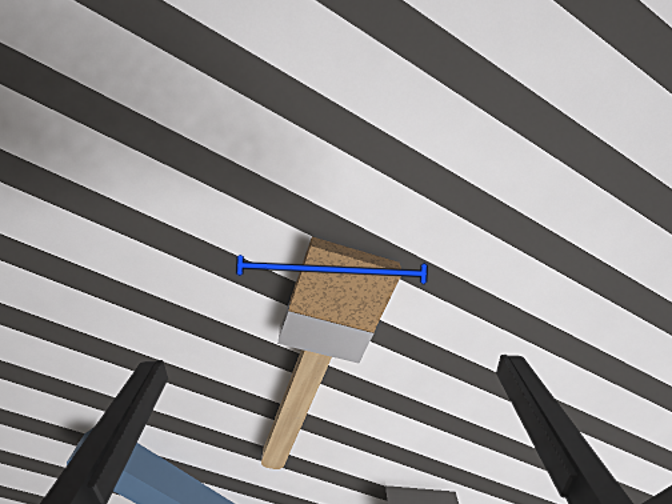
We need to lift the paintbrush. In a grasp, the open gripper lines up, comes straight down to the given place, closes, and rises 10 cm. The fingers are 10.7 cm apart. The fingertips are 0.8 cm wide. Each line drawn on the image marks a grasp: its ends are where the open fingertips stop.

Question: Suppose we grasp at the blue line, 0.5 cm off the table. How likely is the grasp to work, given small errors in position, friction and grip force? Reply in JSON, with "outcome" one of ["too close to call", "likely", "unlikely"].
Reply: {"outcome": "likely"}
